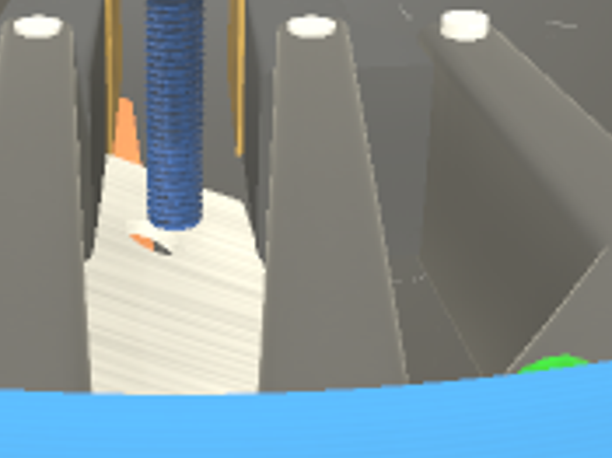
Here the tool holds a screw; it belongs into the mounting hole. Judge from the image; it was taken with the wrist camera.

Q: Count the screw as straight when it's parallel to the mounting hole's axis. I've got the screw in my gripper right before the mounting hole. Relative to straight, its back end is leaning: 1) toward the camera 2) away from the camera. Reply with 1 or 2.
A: 1
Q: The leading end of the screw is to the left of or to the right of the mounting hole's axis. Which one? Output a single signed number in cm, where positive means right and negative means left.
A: 0.13
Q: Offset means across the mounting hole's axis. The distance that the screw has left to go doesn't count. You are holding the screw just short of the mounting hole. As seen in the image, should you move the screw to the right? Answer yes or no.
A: No
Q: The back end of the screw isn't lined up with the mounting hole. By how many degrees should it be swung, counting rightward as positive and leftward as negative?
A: +23°
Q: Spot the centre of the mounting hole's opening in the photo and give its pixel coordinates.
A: x=154, y=237
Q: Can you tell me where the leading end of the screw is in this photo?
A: x=174, y=218
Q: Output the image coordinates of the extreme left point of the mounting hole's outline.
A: x=125, y=223
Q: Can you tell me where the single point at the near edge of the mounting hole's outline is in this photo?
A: x=148, y=249
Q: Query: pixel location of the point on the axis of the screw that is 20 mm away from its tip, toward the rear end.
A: x=174, y=93
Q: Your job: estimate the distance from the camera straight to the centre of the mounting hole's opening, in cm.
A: 16.9 cm
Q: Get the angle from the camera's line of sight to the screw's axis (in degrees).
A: 61
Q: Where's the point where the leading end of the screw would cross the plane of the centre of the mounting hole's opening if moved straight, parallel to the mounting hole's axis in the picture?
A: x=166, y=234
